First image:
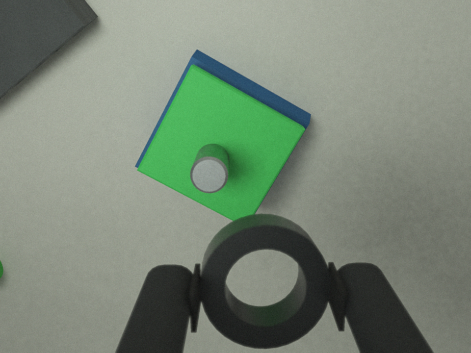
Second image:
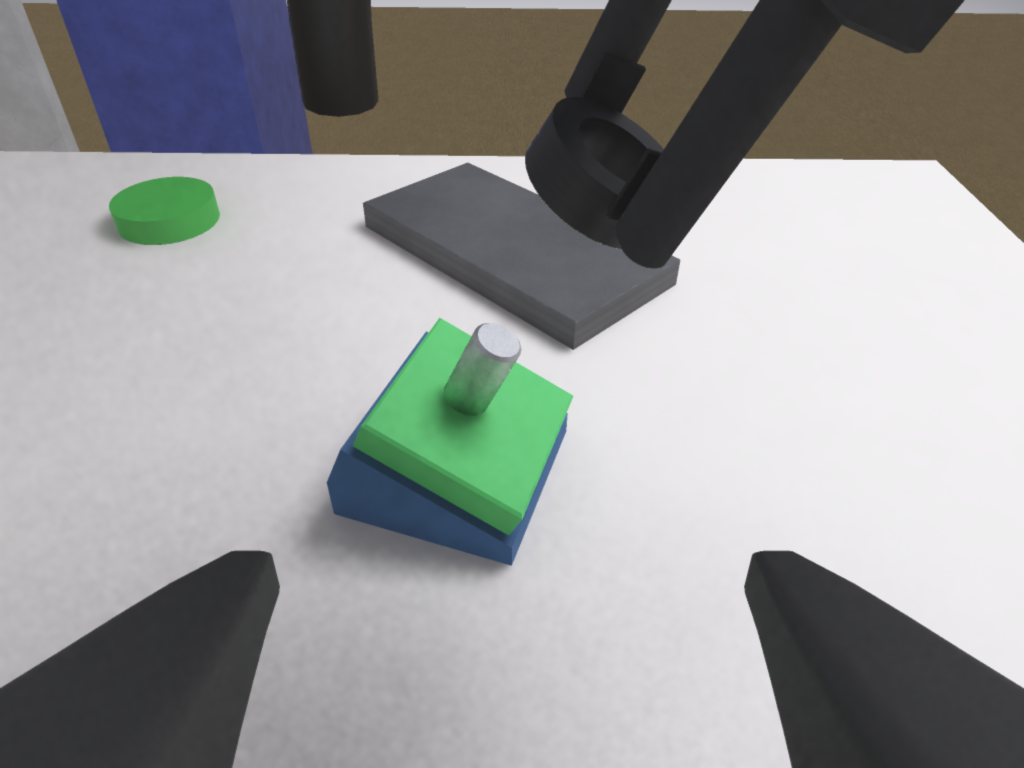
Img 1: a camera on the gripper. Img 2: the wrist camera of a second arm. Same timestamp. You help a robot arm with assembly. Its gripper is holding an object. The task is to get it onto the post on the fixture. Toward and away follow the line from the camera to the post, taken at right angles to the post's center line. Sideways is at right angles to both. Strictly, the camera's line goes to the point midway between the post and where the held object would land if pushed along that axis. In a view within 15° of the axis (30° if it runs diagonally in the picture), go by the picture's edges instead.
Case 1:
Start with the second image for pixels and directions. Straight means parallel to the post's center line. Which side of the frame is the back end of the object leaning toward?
Right
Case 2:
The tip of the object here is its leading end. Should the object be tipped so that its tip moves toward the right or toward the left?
Its tip should move toward the right.
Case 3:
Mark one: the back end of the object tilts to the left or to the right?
right
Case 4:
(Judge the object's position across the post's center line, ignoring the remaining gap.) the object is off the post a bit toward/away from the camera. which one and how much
toward, 19.9 mm
